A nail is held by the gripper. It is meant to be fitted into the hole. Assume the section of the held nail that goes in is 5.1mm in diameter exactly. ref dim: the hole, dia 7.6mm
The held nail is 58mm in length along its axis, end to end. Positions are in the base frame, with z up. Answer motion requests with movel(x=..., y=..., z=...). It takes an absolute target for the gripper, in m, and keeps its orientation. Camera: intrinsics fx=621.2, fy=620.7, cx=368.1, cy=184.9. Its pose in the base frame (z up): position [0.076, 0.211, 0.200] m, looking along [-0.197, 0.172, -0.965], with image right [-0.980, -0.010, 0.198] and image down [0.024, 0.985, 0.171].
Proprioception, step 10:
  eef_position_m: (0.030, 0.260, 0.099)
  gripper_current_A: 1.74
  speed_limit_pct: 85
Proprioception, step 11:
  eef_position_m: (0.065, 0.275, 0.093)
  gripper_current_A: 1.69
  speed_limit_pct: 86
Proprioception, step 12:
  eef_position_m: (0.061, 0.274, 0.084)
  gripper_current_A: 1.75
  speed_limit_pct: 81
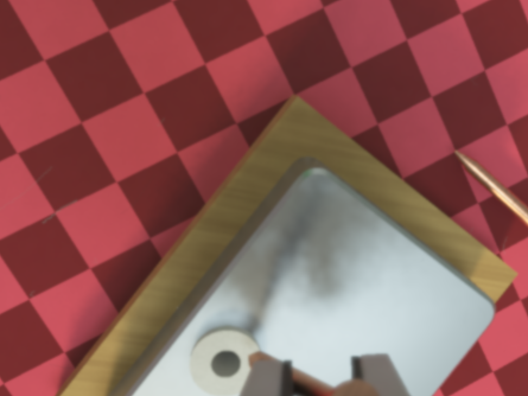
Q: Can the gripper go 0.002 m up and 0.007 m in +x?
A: movel(x=0.068, y=0.274, z=0.086)
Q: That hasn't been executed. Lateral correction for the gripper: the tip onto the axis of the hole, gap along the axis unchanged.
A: movel(x=0.067, y=0.277, z=0.084)
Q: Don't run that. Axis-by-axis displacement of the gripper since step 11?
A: (-0.004, -0.001, -0.009)
